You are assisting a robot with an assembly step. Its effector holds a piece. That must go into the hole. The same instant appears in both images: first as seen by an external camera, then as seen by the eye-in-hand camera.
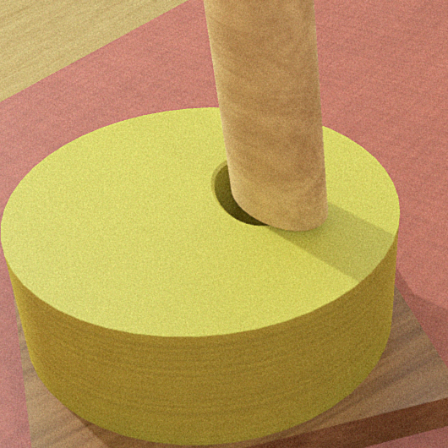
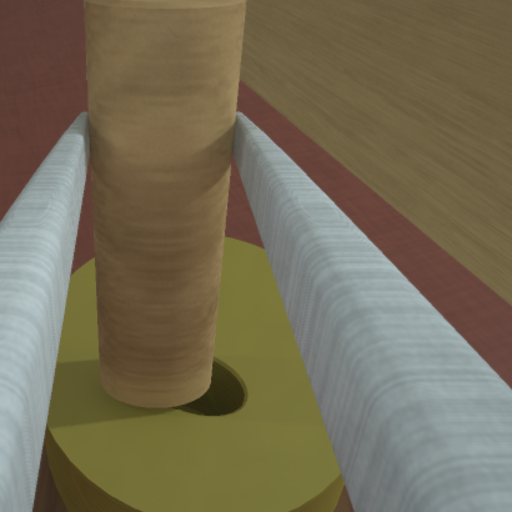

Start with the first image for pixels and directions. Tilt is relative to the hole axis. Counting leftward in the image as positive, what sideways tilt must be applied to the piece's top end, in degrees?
-4°

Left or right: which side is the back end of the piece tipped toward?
Left

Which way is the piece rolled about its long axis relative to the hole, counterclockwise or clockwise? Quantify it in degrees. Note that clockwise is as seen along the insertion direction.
22° counterclockwise

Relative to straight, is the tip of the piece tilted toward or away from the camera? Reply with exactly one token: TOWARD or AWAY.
AWAY

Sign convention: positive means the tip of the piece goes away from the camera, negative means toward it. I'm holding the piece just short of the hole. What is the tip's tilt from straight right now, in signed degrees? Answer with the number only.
2

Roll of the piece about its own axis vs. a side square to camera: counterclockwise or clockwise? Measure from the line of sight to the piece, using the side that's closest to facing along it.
counterclockwise

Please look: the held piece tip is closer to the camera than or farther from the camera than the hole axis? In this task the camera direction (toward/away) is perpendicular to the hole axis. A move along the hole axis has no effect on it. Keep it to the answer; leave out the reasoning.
closer
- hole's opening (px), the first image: (251, 189)
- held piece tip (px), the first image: (279, 201)
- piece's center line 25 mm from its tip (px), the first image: (271, 132)
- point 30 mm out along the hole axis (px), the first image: (248, 104)
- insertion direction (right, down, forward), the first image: [0.00, 0.79, 0.61]
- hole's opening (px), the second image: (189, 378)
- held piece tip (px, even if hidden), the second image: (155, 380)
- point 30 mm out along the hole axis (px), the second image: (193, 319)
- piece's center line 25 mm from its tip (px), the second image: (156, 327)
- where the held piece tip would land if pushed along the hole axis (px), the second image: (155, 382)
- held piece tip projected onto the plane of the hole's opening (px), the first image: (279, 204)
